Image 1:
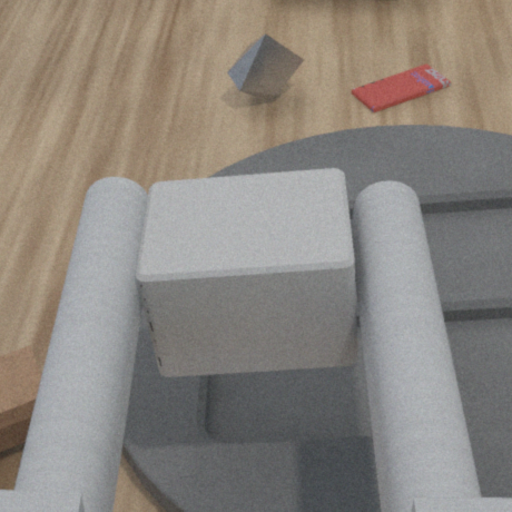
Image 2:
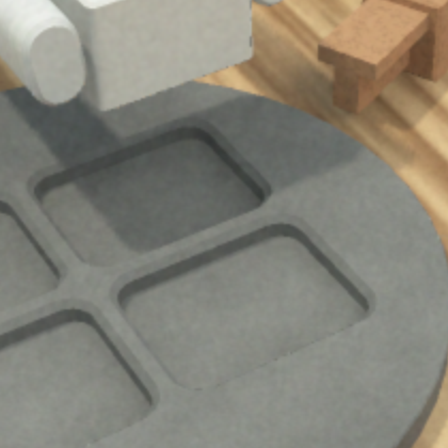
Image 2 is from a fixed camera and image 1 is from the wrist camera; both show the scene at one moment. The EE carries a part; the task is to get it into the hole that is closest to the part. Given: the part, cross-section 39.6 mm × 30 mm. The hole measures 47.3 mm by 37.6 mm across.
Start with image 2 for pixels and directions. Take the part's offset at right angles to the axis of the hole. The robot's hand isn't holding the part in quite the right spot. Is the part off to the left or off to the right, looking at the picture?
It's off to the right.
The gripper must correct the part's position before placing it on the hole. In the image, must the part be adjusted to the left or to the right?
To the left
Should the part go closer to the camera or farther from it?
Closer
